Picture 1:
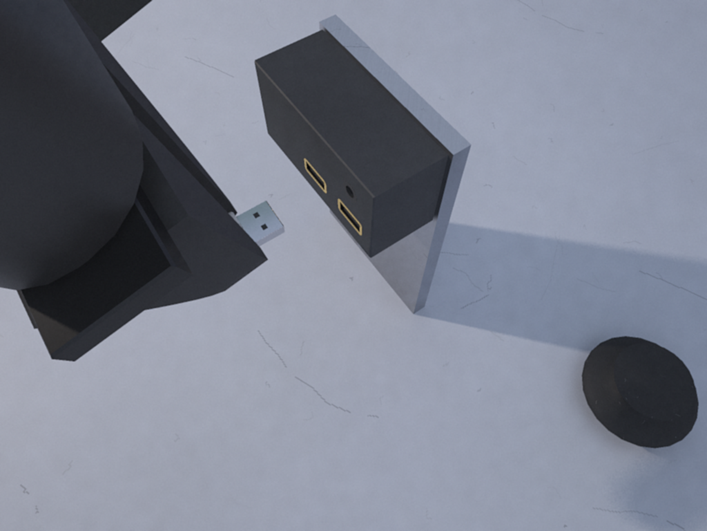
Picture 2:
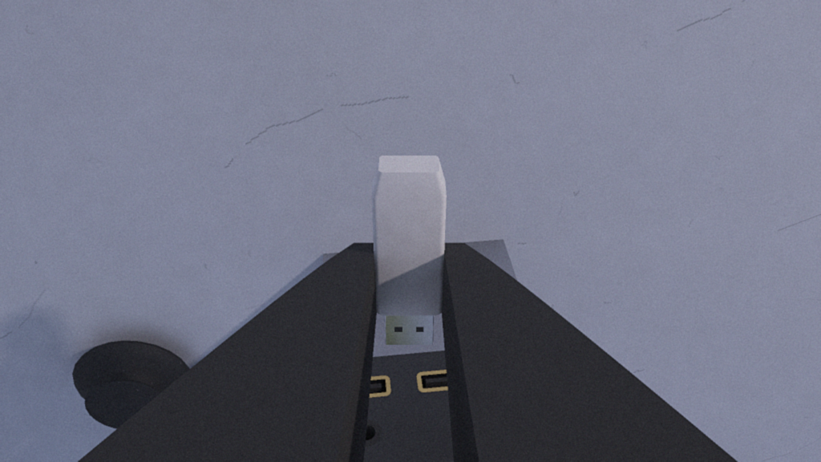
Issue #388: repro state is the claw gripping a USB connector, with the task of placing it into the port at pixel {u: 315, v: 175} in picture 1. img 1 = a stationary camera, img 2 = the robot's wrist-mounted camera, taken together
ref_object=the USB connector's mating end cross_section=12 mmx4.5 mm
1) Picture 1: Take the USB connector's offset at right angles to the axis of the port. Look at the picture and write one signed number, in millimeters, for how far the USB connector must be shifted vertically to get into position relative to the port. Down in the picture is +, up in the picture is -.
-5.8 mm
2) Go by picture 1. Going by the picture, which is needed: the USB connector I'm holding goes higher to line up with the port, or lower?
higher
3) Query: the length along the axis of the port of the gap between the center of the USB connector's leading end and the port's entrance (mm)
22.1
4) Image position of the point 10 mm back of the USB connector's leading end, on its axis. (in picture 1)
(250, 230)
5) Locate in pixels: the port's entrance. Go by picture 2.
(443, 380)
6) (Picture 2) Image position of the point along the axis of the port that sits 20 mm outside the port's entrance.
(444, 330)
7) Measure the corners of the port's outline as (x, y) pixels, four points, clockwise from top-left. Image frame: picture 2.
(420, 375), (463, 371), (466, 384), (422, 389)
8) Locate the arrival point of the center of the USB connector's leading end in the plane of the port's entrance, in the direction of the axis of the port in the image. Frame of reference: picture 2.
(411, 394)
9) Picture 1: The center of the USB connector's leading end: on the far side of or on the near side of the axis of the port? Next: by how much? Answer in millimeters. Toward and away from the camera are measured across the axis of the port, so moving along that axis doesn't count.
8.4 mm to the near side
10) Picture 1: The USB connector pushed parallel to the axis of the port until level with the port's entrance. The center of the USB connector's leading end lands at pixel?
(329, 186)
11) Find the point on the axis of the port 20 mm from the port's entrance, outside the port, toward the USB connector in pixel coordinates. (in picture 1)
(268, 201)
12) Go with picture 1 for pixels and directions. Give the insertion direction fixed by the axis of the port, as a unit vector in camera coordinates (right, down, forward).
[0.82, -0.50, 0.28]
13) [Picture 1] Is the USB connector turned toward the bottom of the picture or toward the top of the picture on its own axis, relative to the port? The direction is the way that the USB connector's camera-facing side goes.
Down
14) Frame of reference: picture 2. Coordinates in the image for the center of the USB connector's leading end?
(409, 339)
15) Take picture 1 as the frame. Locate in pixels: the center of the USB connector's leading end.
(275, 216)
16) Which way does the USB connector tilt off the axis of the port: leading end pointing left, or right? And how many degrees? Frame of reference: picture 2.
1 degree left
